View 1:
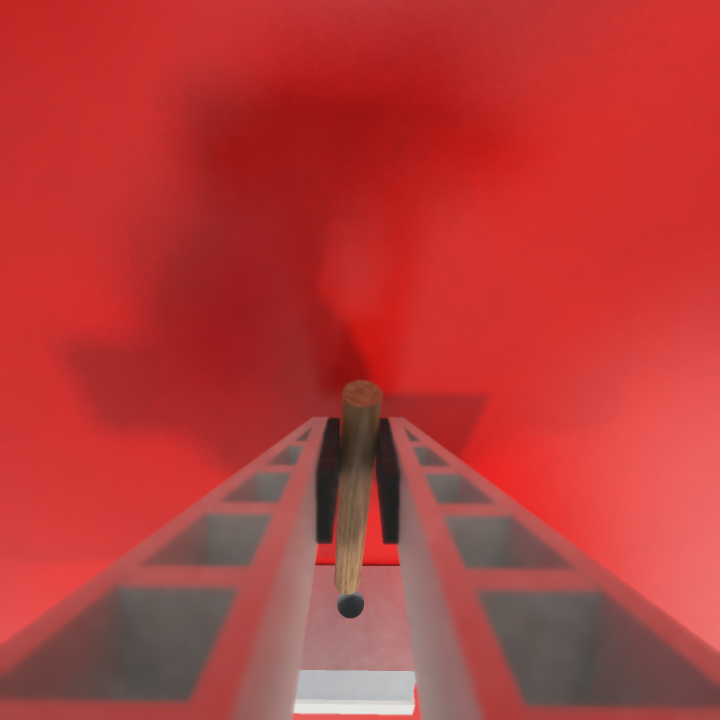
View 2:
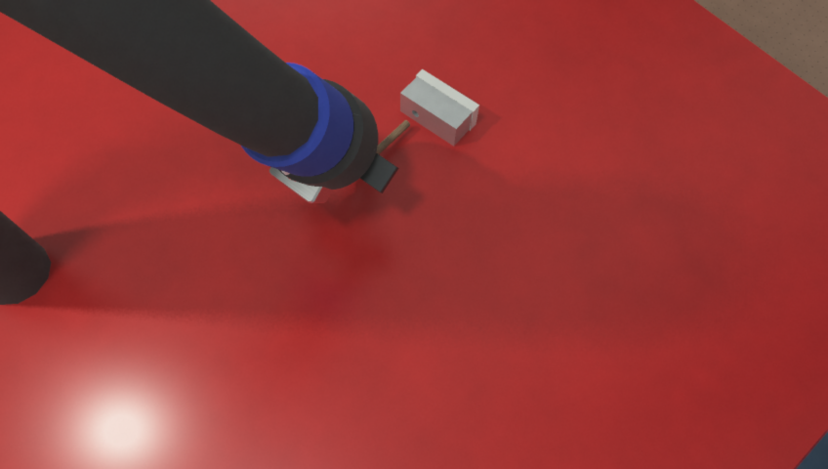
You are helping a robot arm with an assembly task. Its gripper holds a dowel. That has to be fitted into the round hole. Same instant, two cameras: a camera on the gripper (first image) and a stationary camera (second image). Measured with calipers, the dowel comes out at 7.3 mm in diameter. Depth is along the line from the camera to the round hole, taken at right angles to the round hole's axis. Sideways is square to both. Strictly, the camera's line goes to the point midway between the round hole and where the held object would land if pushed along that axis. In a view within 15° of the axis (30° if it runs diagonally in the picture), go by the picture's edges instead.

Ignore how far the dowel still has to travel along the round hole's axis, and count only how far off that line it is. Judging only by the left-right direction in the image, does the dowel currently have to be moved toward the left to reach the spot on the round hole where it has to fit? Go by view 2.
Yes

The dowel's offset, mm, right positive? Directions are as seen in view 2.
0.9 mm

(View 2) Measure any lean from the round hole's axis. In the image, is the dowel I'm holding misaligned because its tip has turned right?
Yes

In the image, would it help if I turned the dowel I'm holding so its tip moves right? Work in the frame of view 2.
No

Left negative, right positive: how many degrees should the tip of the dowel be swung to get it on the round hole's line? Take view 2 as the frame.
-3°
